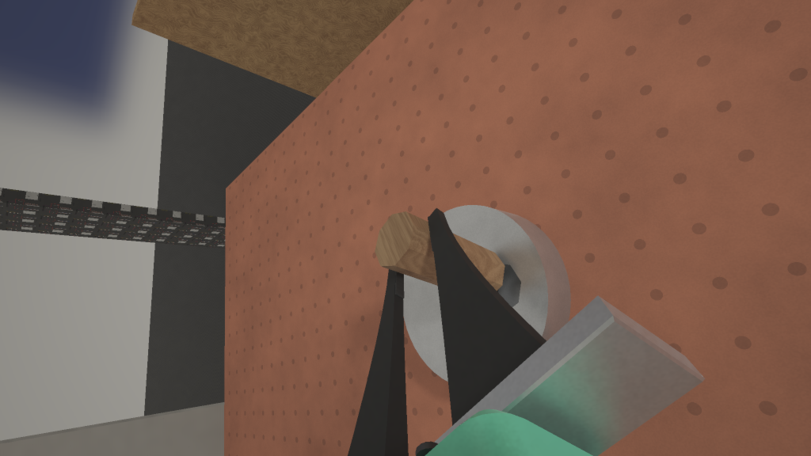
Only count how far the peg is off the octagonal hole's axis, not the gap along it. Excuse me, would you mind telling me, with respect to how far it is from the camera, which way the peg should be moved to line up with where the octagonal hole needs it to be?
Nearer the camera
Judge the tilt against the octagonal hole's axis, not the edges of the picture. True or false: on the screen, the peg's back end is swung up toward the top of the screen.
True
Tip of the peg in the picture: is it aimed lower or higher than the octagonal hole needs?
lower
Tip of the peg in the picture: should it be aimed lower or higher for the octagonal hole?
higher
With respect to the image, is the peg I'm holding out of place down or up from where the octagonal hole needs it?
up
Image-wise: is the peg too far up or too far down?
Too far up
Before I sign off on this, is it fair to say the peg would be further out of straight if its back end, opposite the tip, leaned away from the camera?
Yes
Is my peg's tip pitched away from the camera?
No.
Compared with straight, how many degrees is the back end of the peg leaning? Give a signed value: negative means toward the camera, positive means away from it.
+5°
